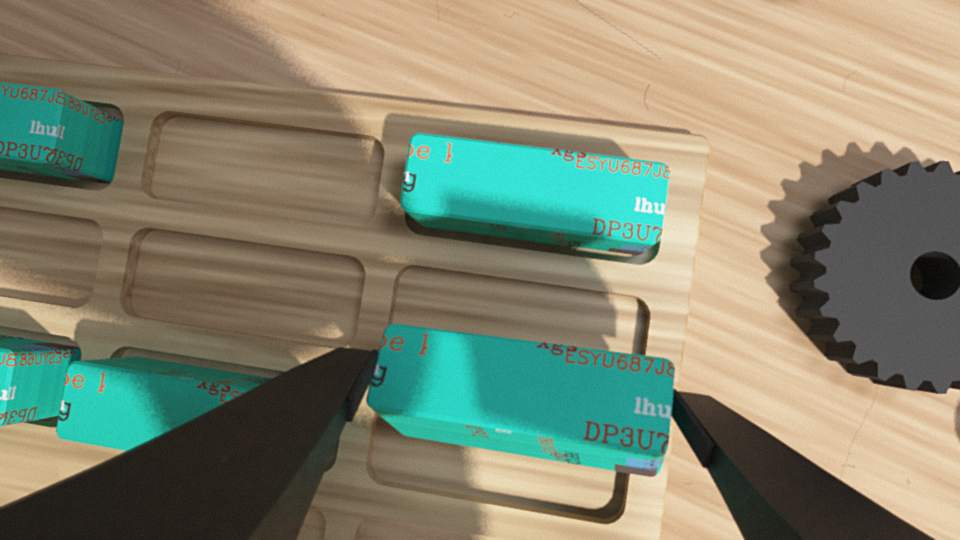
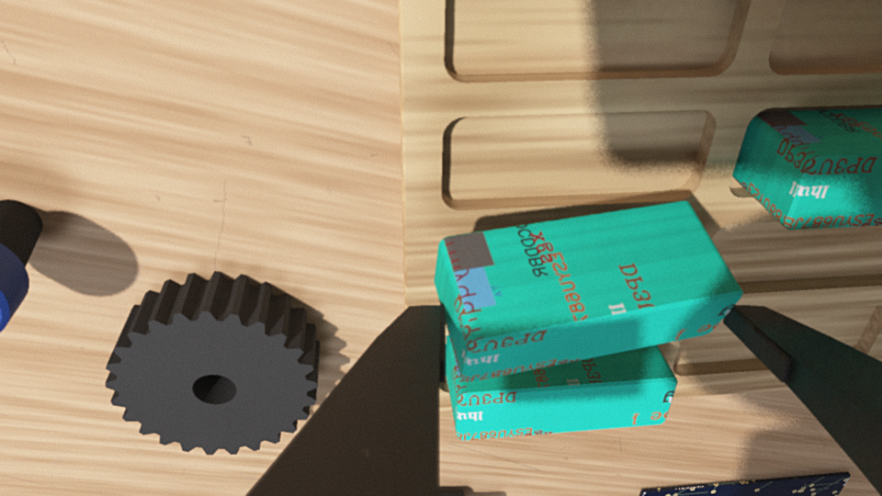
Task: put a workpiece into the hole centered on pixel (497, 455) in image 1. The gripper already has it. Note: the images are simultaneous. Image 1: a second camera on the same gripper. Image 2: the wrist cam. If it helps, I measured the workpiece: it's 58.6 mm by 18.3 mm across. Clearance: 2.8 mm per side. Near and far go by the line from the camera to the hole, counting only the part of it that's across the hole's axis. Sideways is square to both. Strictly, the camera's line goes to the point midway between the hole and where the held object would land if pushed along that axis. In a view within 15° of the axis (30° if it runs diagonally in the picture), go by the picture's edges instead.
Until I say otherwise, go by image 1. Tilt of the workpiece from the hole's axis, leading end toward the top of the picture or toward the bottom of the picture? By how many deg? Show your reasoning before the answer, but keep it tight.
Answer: Leading end at [529, 415]
20 mm back along its center line: [518, 390]
If it were straight, that would be at [527, 428]
The difference has a component of 36.6 px toward the top of the picture
At about 5.11 px/mm, that's 36.6 / 5.11 = 7.2 mm
Its rear end leans asin(7.2 / 20) = 21° that way, so its leading end points toward the bottom of the picture
Answer: Down, 21 deg

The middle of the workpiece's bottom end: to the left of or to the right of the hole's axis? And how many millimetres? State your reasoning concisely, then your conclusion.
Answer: Leading end at [529, 415], hole at [497, 455]
Gap along the axis ≈ 14.2 mm
Pushed straight in, it lands at [530, 408]
Its miss has a component of 33.5 px right
Scale that way ≈ 4.08 px/mm
Offset = 33.5 / 4.08 = 8.2 mm
Answer: Right, 8.2 mm

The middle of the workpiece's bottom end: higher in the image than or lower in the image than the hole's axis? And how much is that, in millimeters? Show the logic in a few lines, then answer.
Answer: Leading end at [529, 415], hole at [497, 455]
Gap along the axis ≈ 14.2 mm
Pushed straight in, it lands at [530, 408]
Its miss has a component of 47.7 px toward the top of the picture
Scale that way ≈ 4.13 px/mm
Offset = 47.7 / 4.13 = 11.5 mm
Answer: Higher, 11.5 mm

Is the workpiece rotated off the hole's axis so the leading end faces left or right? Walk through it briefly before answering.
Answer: Leading end at [529, 415]
20 mm back along its center line: [518, 390]
If it were straight, that would be at [527, 428]
The difference has a component of 9.0 px left
At about 5.05 px/mm, that's 9.0 / 5.05 = 1.8 mm
Its rear end leans asin(1.8 / 20) = 5° that way, so its leading end points right
Answer: Right
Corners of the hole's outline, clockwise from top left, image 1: [378, 386], [636, 427], [622, 527], [363, 482]
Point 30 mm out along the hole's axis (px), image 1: [487, 482]
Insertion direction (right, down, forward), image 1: [0.09, 0.08, 0.99]
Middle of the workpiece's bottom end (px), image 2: [560, 241]
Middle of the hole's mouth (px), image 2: [577, 161]
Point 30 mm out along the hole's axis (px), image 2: [621, 230]
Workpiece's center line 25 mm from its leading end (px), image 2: [602, 337]
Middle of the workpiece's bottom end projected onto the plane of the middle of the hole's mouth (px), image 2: [545, 209]
